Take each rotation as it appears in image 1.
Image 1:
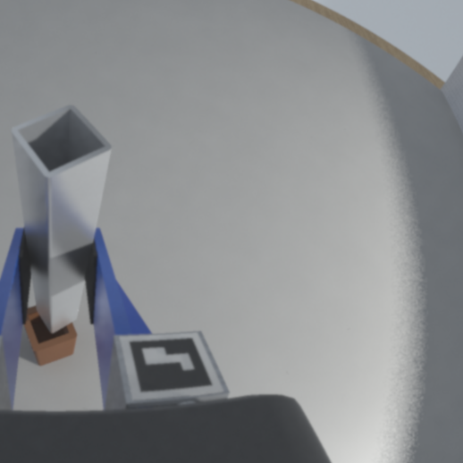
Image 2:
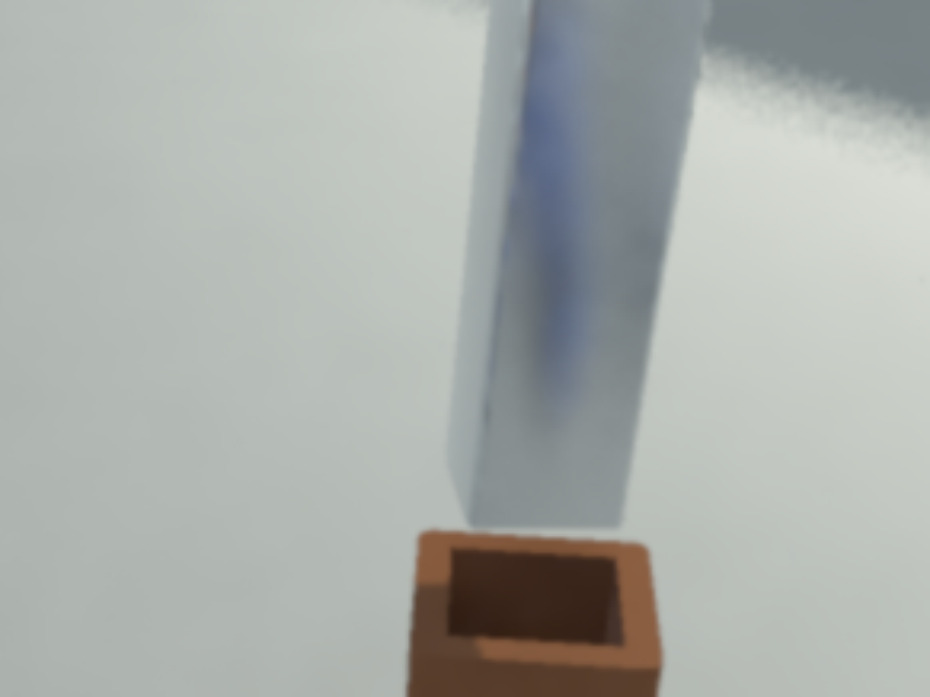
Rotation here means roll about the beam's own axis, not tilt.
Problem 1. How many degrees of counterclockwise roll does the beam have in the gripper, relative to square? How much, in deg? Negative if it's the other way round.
31
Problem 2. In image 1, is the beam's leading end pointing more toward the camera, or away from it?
Away
